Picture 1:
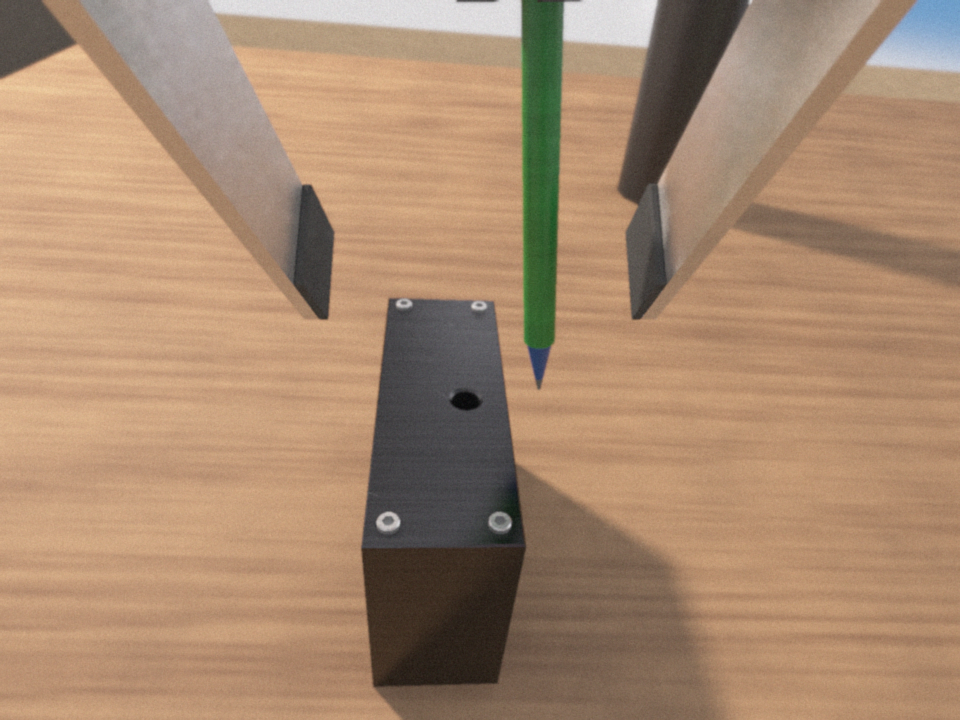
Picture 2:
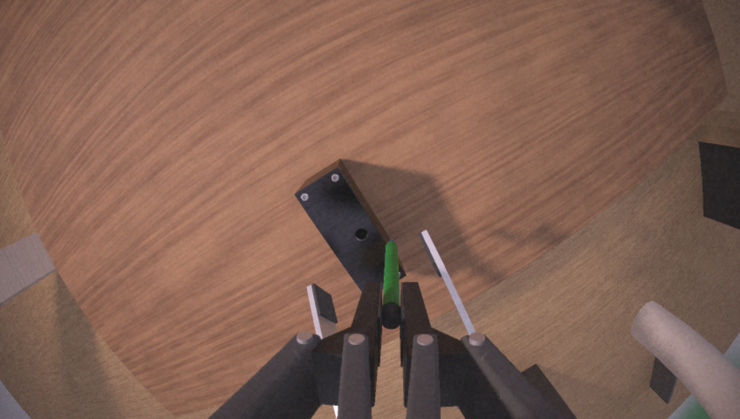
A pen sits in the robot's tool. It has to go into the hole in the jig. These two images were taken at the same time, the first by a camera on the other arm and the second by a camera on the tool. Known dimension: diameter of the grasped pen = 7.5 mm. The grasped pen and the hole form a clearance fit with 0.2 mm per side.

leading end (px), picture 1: (538, 389)
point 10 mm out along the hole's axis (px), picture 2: (362, 239)

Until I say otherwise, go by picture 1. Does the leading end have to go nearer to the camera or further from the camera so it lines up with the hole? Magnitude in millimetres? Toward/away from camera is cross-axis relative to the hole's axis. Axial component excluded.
6.7 mm further

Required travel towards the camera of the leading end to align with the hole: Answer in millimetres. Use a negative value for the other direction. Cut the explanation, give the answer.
-6.7

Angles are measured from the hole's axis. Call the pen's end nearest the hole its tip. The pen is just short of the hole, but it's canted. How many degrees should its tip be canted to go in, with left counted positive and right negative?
+7°

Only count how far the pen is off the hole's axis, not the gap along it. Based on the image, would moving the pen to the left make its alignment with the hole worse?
No

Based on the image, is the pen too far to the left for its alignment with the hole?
No
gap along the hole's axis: 12.8 mm
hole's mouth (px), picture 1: (465, 398)
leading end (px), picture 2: (391, 239)
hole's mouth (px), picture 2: (361, 234)
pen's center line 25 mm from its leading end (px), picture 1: (539, 303)
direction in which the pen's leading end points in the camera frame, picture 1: [0.05, 0.82, 0.58]
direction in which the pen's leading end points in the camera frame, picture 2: [0.07, -0.24, 0.97]

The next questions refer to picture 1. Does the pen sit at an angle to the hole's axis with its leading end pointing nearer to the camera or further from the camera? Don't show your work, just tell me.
nearer

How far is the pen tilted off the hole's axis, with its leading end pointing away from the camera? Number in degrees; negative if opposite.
-3
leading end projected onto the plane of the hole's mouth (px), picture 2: (389, 233)
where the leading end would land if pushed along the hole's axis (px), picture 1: (532, 424)
